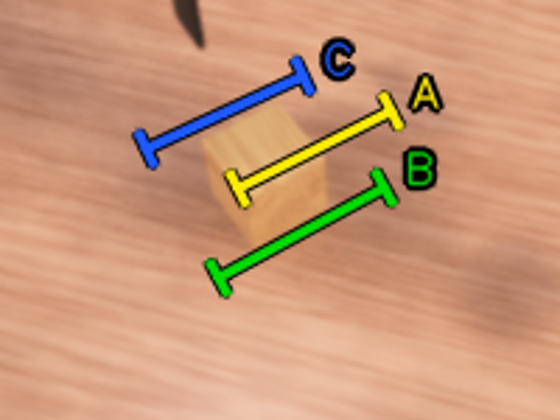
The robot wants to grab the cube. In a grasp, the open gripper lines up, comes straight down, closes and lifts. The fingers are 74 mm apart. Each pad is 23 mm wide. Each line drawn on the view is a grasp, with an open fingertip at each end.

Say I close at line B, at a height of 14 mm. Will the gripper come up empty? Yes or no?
Yes
